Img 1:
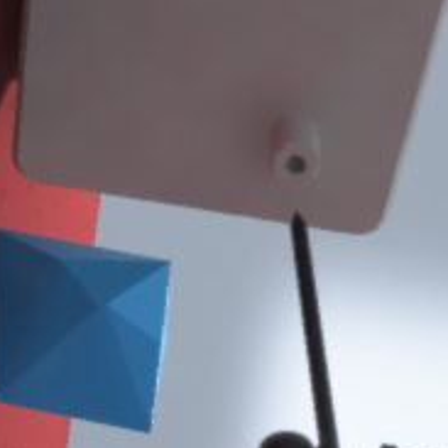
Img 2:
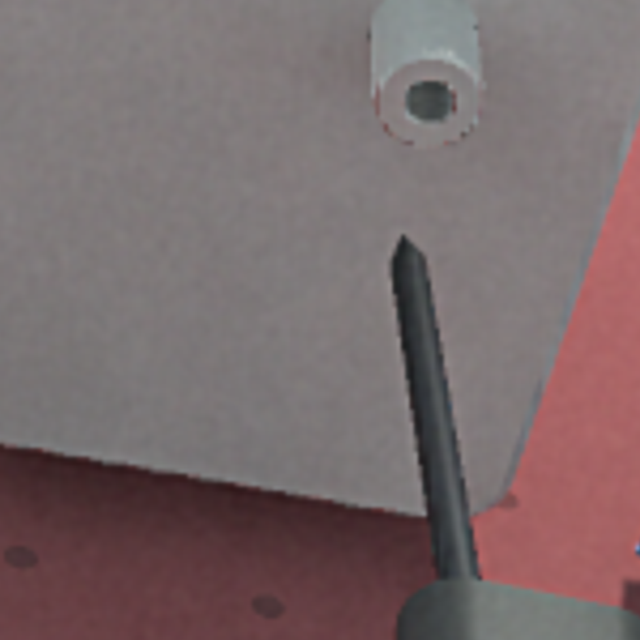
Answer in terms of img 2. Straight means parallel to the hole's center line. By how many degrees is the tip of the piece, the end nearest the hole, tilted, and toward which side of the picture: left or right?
3° to the left
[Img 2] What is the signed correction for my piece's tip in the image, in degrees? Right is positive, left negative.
3°
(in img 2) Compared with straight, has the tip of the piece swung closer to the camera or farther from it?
farther
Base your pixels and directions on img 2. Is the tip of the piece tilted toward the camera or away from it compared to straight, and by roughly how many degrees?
Away from the camera, 4°
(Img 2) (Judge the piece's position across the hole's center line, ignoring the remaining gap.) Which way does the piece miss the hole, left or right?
left
